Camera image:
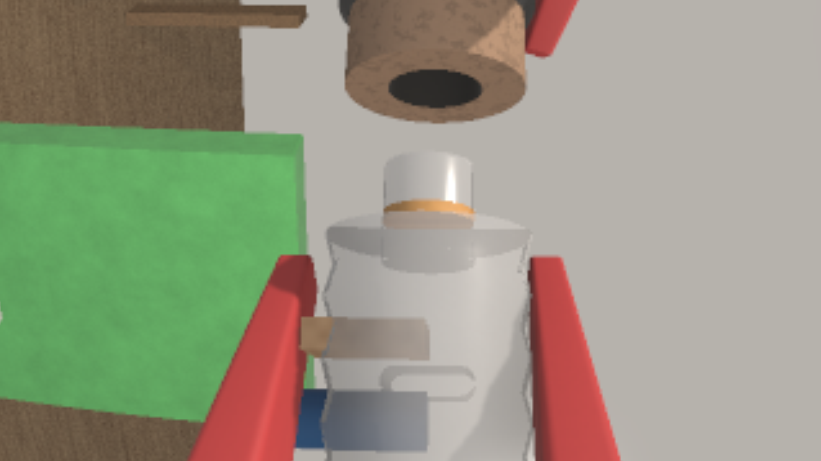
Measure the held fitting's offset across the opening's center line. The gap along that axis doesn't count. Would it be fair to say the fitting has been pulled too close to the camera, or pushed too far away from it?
pulled

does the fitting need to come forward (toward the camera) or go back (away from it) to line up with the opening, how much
back, 3.9 mm

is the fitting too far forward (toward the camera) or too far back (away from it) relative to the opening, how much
too far forward, 3.9 mm
